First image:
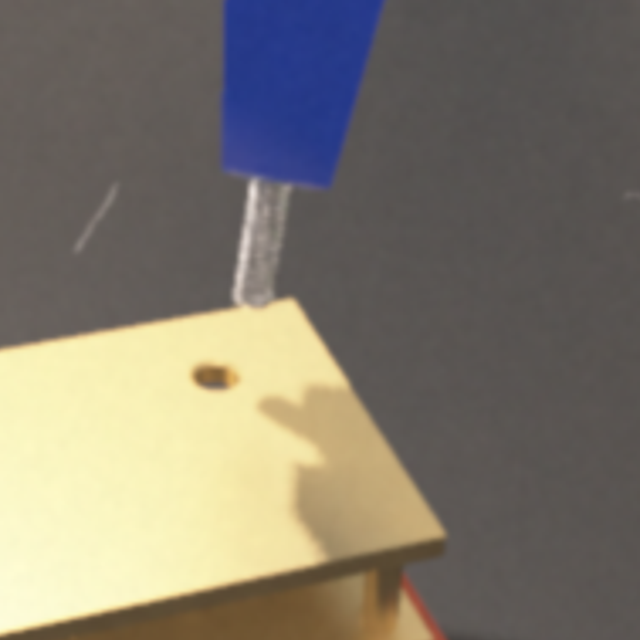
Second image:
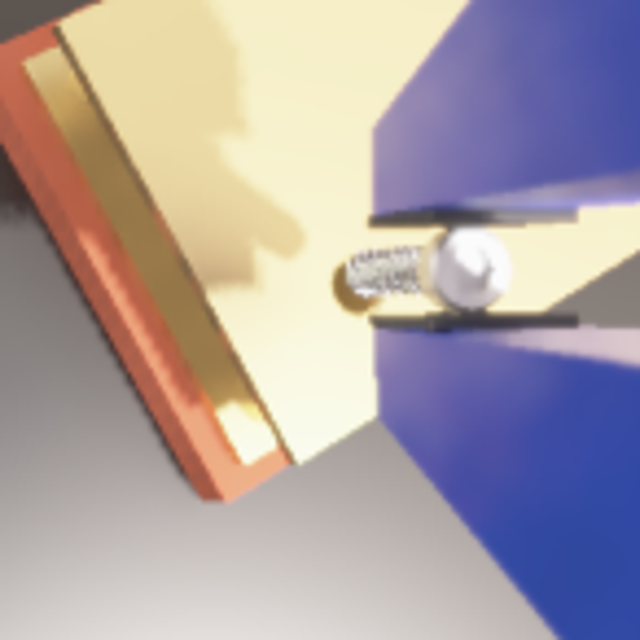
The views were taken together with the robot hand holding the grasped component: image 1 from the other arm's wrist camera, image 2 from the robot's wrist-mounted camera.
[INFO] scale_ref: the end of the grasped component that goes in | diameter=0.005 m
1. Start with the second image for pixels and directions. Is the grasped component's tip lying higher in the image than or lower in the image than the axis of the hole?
Higher
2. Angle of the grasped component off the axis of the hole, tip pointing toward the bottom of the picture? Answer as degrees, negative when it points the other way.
-5
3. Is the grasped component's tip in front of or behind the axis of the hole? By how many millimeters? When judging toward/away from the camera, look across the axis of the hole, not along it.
In front, 4 mm
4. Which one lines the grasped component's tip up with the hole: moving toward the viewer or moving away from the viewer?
Away
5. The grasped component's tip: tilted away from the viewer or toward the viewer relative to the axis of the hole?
Away
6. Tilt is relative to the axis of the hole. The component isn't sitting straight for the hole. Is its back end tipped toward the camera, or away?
Toward
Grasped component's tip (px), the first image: (252, 301)
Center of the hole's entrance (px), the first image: (215, 375)
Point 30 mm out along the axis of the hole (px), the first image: (222, 185)
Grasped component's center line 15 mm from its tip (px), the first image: (268, 199)
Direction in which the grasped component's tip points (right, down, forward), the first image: [-0.16, 0.82, 0.55]
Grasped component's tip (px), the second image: (366, 271)
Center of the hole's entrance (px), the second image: (359, 285)
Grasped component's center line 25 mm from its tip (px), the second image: (454, 270)
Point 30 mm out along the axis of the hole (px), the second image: (480, 250)
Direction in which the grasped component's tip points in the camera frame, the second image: [-0.38, -0.01, 0.93]
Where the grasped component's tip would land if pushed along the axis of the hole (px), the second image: (322, 285)
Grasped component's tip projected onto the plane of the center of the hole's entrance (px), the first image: (248, 379)
